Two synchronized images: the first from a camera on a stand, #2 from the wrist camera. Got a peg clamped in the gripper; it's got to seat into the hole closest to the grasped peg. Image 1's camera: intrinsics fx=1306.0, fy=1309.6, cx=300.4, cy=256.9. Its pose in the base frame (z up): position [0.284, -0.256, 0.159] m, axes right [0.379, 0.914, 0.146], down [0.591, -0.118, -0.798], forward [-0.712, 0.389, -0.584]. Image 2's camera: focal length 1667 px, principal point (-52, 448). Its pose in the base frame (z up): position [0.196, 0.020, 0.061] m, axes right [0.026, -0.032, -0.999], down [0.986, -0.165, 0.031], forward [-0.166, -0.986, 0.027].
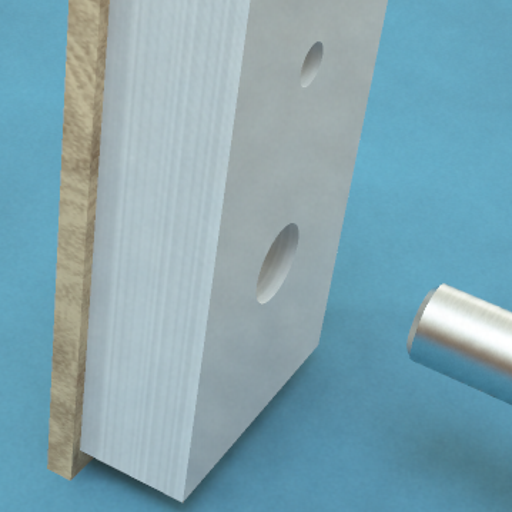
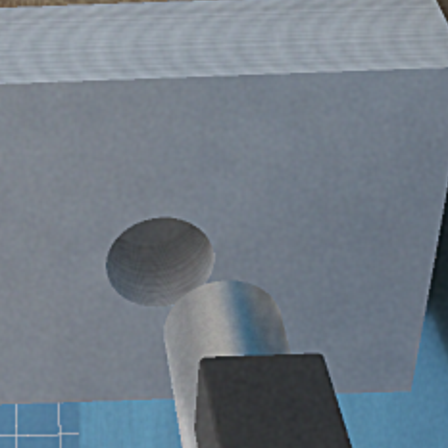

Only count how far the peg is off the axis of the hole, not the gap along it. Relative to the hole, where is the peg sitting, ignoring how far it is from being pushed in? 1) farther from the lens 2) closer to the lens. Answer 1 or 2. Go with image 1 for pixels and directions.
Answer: 1
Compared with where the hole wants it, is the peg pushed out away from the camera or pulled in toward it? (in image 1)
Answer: Pushed out
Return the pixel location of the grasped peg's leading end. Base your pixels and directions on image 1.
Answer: (421, 319)
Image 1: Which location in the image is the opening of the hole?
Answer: (277, 263)
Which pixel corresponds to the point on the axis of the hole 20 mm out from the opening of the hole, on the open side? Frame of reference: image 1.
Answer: (394, 314)
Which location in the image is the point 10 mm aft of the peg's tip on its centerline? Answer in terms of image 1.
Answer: (480, 344)
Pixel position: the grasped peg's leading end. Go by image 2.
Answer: (221, 322)
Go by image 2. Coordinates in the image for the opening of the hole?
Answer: (160, 263)
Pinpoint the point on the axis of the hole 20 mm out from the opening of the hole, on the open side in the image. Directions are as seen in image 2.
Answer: (176, 360)
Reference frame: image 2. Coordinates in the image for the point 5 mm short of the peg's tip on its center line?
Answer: (227, 349)
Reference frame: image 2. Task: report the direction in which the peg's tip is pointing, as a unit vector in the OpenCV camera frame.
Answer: [0.00, -0.65, 0.76]
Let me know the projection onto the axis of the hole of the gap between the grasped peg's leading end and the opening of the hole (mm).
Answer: 22 mm
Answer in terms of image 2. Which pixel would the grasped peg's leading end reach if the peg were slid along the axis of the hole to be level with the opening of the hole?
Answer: (198, 213)
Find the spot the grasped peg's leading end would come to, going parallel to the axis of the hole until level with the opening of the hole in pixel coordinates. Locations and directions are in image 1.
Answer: (295, 264)
